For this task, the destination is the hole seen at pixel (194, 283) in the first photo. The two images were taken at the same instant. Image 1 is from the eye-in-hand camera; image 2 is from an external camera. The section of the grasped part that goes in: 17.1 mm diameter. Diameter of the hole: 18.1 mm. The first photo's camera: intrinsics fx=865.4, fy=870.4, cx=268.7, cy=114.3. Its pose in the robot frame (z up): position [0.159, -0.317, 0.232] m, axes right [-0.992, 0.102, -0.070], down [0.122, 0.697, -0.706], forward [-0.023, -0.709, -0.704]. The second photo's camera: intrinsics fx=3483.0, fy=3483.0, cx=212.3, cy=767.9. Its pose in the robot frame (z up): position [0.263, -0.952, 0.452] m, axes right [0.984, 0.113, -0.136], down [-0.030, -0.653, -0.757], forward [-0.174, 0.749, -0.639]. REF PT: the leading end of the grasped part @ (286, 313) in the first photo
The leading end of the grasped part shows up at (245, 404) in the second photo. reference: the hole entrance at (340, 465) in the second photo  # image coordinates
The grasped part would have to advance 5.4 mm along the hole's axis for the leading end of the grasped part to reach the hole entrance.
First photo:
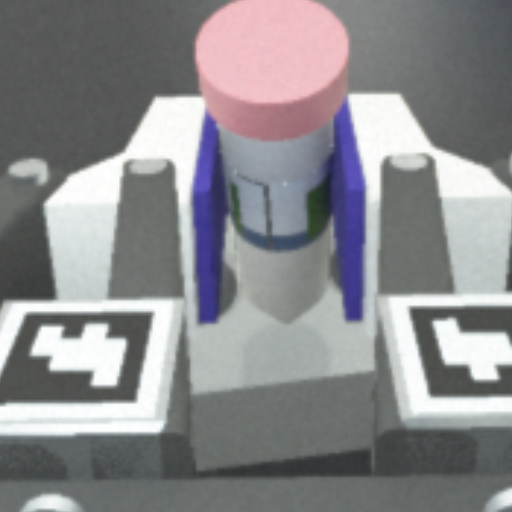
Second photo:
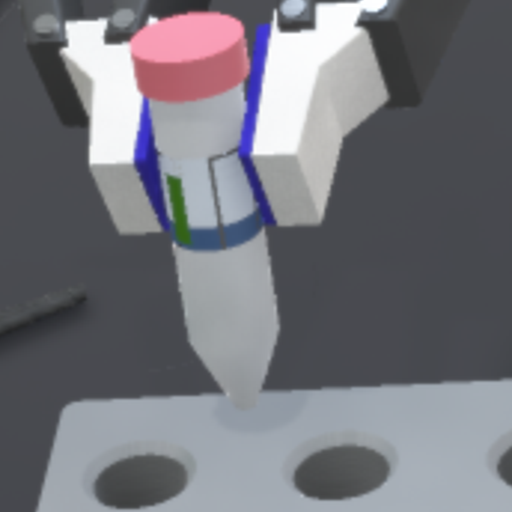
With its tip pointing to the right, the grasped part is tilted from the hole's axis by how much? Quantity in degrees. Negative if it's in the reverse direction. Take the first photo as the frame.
-1

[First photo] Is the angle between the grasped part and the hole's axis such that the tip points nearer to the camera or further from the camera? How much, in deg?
5° further

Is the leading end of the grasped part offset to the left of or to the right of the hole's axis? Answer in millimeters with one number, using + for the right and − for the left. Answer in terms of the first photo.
17.7

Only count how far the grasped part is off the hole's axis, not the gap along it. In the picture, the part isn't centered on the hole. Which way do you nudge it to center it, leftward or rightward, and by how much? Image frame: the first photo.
Leftward, 17.7 mm

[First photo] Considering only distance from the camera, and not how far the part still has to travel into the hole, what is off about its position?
It is too close to the camera

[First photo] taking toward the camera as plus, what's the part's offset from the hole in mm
+14.8 mm
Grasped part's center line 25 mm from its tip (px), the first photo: (282, 246)
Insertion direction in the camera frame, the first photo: [0.07, 0.71, 0.70]
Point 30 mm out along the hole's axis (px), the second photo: (321, 330)
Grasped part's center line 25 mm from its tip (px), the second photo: (226, 287)
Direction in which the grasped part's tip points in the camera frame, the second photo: [0.15, 0.81, 0.57]
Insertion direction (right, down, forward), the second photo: [0.14, 0.76, 0.64]
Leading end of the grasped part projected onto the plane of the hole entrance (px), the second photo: (249, 427)
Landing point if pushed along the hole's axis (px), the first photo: (288, 328)

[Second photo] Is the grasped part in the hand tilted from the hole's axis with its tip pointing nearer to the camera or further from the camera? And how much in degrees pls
5° nearer

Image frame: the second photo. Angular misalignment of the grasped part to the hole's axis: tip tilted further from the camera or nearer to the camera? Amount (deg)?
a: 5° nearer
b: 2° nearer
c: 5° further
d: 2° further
a
